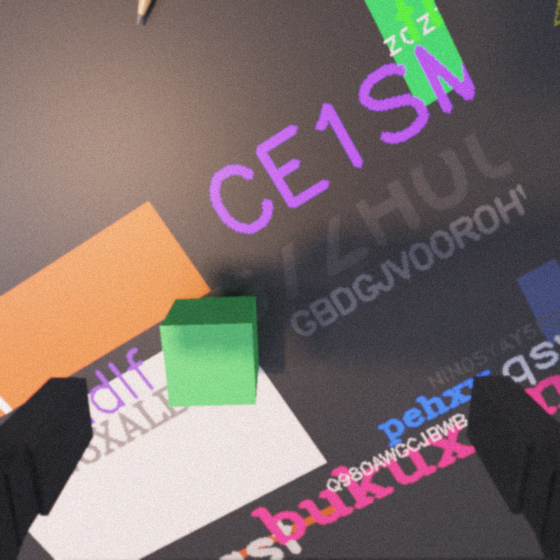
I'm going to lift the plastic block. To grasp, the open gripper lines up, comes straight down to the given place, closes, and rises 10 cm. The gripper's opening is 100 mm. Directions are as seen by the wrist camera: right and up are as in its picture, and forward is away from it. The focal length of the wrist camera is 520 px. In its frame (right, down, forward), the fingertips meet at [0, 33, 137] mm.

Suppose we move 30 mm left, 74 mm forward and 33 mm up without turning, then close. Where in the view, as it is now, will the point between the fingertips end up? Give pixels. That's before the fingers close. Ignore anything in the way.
[207, 282]

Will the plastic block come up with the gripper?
No

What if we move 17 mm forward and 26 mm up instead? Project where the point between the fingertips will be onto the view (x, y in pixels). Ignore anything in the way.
[280, 306]

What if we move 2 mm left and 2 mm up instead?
[272, 398]

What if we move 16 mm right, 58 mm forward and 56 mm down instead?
[323, 517]

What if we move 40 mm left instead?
[129, 406]
